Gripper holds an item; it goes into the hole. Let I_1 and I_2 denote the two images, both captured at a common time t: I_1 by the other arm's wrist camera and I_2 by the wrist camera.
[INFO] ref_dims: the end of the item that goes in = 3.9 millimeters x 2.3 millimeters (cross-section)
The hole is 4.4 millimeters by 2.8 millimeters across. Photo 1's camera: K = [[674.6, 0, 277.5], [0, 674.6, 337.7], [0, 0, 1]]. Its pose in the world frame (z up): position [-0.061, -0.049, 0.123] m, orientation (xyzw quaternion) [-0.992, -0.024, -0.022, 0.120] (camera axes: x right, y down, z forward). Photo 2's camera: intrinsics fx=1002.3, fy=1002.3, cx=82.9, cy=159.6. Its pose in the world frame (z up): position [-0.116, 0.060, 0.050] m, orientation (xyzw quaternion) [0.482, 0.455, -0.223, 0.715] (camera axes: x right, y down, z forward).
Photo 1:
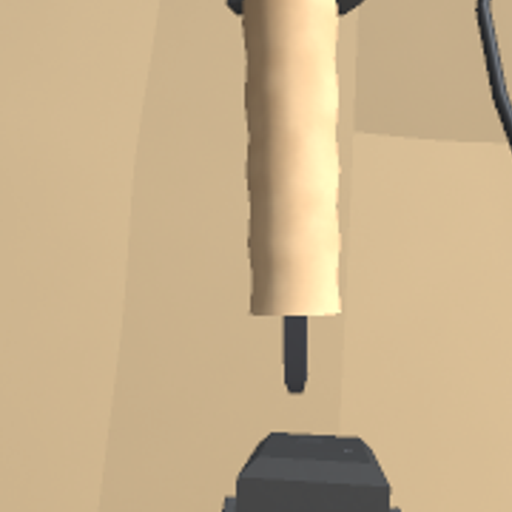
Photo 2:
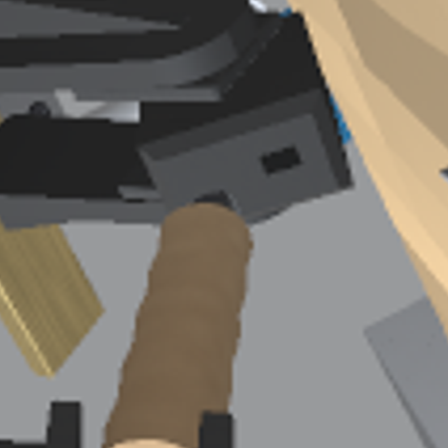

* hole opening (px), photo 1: [310, 440]
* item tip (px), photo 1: [296, 392]
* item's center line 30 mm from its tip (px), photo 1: [291, 100]
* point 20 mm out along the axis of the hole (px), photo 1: [319, 270]
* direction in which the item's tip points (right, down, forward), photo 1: [0.02, 0.99, 0.12]
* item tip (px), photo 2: [215, 197]
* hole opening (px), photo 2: [280, 160]
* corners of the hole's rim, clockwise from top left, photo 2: [258, 156], [295, 145], [302, 164], [266, 175]
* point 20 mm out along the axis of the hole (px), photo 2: [297, 267]
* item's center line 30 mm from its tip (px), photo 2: [175, 382]
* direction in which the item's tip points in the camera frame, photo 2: [0.22, -0.52, 0.83]
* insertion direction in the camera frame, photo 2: [0.08, -0.54, 0.84]
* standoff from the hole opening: 6.0 mm
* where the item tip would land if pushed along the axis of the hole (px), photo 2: [213, 168]
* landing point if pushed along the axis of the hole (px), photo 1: [293, 449]
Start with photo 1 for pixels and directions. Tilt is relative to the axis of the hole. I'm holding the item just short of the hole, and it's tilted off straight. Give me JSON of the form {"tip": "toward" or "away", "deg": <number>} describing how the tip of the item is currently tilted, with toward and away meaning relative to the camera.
{"tip": "away", "deg": 7.4}
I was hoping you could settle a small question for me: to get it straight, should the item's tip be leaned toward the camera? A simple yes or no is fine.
Yes
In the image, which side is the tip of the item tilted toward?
Right
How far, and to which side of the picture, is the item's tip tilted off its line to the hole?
3.9° to the right
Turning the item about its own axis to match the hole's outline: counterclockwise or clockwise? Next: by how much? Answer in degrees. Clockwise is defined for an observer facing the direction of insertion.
Unclear from this view: probably between 20.0° clockwise and 10.0° counterclockwise. I'd look again from closer, or from another side.
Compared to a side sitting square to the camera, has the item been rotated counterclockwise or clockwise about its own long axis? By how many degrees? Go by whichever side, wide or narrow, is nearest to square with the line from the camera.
Unclear from this view: probably between 9.0° clockwise and 28.0° counterclockwise. A closer look or another angle would help.
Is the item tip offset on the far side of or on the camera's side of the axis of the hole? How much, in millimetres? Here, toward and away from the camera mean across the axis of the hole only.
camera's side, 7.6 mm
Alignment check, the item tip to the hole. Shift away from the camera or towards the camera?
away
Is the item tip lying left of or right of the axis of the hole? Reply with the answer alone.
left
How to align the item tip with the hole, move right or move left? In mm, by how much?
right, 1.8 mm
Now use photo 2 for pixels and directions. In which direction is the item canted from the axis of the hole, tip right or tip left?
right
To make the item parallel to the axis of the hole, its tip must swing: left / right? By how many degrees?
left, 8.1°
